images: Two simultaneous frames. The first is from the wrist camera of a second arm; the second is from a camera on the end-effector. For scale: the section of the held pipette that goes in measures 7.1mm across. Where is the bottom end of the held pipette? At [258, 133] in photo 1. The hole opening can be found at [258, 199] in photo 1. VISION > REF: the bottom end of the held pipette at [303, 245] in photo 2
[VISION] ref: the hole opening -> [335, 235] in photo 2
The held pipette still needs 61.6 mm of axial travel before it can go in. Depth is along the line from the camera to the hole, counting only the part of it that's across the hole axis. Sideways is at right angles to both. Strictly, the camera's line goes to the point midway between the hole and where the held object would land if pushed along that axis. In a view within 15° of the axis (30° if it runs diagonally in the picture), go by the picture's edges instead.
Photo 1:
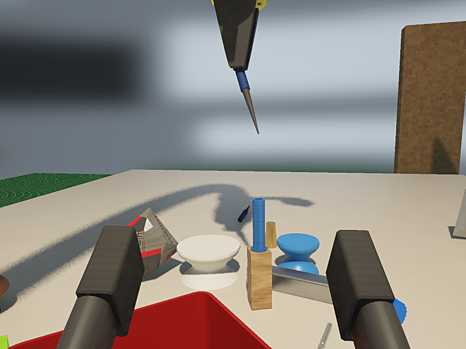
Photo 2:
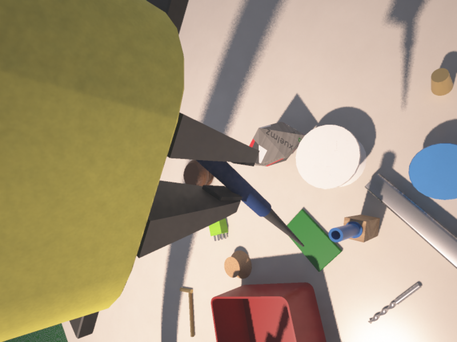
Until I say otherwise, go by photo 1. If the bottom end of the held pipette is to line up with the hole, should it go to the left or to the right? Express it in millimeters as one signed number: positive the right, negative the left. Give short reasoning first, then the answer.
Tip at [258, 133], hole at [258, 199]
Gap along the axis ≈ 61.6 mm
Pushed straight in, it lands at [259, 199]
Its miss has a component of 0.5 px to the right
Scale that way ≈ 1.06 px/mm
Offset = 0.5 / 1.06 = 0.5 mm
Answer: -0.5
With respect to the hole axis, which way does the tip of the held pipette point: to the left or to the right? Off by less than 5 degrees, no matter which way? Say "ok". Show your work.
Tip at [258, 133]
50 mm back along its center line: [245, 88]
If it were straight, that would be at [258, 77]
The difference has a component of 13.5 px to the left
At about 1.08 px/mm, that's 13.5 / 1.08 = 12.5 mm
Its back end leans asin(12.5 / 50) = 14° that way, so its tip points to the right
Answer: right
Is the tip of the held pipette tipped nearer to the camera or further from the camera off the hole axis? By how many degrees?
nearer, 28 degrees
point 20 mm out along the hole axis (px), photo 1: [258, 178]
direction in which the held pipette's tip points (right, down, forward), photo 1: [0.24, 0.91, -0.33]
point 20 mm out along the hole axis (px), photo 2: [326, 237]
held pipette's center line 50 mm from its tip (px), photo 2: [262, 208]
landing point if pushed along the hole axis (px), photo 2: [336, 235]
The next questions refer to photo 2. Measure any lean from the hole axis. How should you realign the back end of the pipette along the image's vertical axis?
Tilt it down
